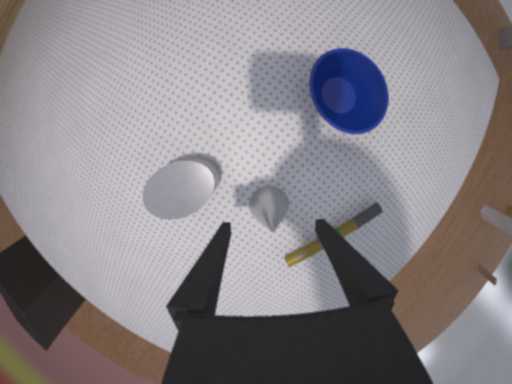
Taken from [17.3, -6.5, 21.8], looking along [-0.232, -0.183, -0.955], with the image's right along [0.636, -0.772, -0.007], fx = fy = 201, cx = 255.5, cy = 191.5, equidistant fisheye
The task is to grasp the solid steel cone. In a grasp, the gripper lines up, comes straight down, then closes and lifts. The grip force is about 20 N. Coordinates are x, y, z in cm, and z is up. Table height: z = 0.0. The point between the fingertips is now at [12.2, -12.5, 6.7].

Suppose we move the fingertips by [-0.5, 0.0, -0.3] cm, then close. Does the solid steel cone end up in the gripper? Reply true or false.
false

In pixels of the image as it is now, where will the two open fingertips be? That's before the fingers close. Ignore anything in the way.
[228, 229] and [310, 226]
